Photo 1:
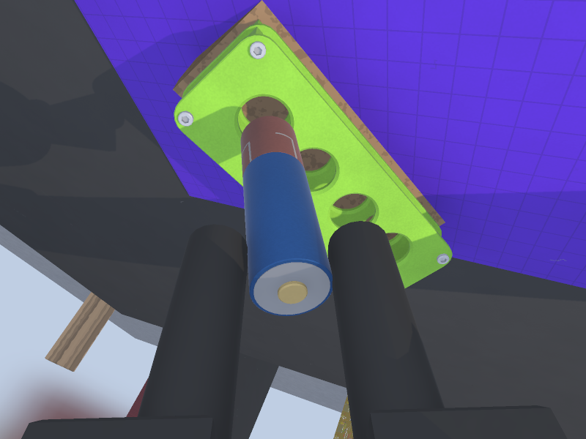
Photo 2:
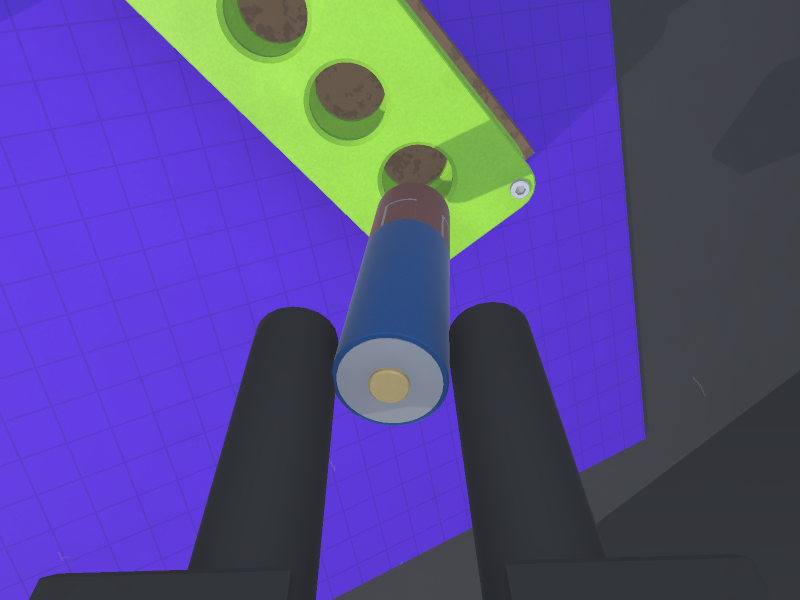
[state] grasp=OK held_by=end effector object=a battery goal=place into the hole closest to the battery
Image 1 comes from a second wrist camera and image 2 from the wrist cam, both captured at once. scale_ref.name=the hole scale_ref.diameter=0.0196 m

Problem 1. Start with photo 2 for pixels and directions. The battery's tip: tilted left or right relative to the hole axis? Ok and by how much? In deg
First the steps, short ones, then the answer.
Tip at (413, 217)
50 mm back along its center line: (397, 328)
If it were straight, that would be at (424, 343)
The difference has a component of 25.5 px left
At about 5.65 px/mm, that's 25.5 / 5.65 = 4.5 mm
Its back end leans asin(4.5 / 50) = 5° that way, so its tip points right
Final answer: 5° right
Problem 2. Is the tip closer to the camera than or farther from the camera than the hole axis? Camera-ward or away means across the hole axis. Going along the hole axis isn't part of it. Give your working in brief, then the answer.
Photo 2: tip at (413, 217), hole at (417, 180)
Photo 1: tip at (268, 141), hole at (264, 123)
Let g be the gap along the axis, d the offset away from photo 2's camera, and s the offset to the right in photo 2
s ≈ -2.2 mm
In photo 2 it looks 8.6 mm out along the axis: 0.4 g + 0.92 d + 0.02 s = 8.6
In photo 1 it looks 5.5 mm out along the axis: 0.39 g - 0.9 d + 0.2 s = 5.5
Solving: g = 18.4 mm, d = 1.4 mm
Final answer: Farther
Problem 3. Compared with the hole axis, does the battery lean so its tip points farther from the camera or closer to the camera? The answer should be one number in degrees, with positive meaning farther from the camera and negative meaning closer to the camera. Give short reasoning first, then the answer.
If it were straight, the battery would be seen about 27° from end-on
It's seen about 23° from end-on
Its back end leans 27 - 23 = 4° closer to the camera, so its tip points farther from the camera
Final answer: +4
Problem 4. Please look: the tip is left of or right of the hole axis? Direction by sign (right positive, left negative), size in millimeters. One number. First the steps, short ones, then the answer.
Tip at (413, 217), hole at (417, 180)
Gap along the axis ≈ 18.4 mm
Pushed straight in, it lands at (410, 186)
Its miss has a component of 8.1 px left
Scale that way ≈ 3.66 px/mm
Offset = 8.1 / 3.66 = 2.2 mm
Final answer: -2.2
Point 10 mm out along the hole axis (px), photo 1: (263, 135)
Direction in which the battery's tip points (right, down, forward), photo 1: [-0.12, -0.63, 0.77]
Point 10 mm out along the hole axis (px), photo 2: (419, 196)
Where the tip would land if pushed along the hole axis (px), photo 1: (269, 119)
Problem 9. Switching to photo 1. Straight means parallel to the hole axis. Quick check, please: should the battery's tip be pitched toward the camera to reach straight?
No
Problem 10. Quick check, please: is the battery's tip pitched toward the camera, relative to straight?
Yes
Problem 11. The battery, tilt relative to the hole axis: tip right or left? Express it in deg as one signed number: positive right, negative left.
-6
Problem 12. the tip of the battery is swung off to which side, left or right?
left
